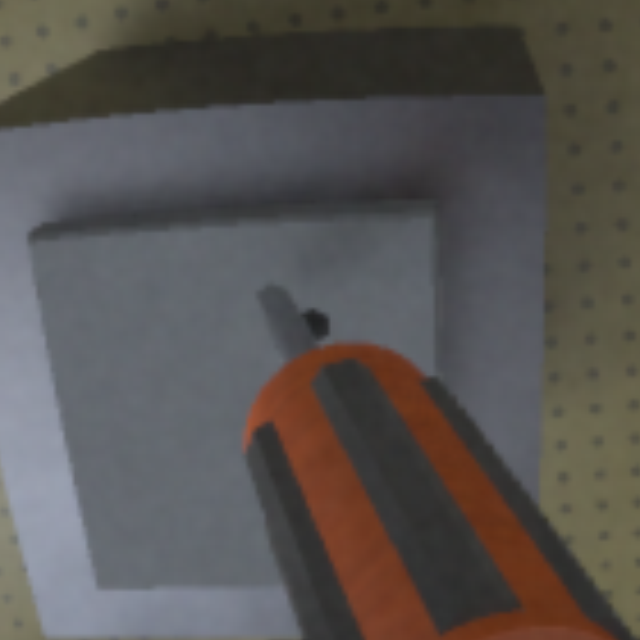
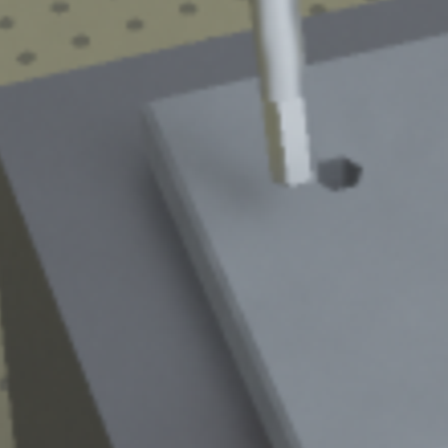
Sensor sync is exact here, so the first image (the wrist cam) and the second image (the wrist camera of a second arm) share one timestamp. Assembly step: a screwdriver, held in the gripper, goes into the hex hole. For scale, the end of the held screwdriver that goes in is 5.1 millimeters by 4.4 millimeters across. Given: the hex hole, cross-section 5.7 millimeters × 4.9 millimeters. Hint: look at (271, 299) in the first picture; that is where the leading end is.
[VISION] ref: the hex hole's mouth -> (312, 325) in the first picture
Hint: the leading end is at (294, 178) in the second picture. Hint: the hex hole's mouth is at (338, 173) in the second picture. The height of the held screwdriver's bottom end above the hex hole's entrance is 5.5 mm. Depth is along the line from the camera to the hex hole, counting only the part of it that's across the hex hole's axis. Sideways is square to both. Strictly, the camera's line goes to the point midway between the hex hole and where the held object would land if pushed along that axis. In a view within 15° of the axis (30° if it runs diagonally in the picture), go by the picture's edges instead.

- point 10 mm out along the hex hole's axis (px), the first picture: (304, 352)
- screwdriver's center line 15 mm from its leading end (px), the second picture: (279, 47)
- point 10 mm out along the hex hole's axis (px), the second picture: (338, 104)
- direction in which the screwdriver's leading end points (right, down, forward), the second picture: [0.12, 0.86, 0.50]
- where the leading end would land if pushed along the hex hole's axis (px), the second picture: (294, 215)
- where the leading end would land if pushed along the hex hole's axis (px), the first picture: (277, 286)

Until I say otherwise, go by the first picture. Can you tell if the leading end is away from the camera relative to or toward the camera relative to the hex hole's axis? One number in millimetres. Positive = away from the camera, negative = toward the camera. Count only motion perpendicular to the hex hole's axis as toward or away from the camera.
-4.1

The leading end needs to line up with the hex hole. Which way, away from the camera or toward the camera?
away

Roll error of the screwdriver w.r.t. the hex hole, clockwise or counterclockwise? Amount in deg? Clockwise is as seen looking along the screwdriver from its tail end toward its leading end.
Can't tell exactly from this view: somewhere between 25° clockwise and 5° counterclockwise. I'd look again from closer, or from another side.

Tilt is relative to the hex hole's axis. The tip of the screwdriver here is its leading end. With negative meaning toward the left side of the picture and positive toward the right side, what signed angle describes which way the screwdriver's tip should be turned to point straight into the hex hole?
+17°

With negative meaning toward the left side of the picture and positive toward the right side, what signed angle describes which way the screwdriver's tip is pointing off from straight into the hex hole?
-17°

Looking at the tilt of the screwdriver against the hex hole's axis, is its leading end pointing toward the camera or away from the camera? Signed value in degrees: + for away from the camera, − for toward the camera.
7

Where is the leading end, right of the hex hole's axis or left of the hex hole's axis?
left

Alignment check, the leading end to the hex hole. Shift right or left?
right
